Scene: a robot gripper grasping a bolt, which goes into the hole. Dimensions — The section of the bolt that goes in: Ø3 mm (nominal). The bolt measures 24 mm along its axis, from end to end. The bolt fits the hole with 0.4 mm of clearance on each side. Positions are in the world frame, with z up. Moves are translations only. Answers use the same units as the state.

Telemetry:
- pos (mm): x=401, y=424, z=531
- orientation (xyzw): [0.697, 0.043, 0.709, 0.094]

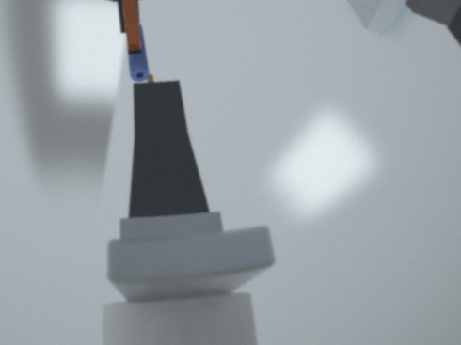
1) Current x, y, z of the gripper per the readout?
x=401, y=424, z=531
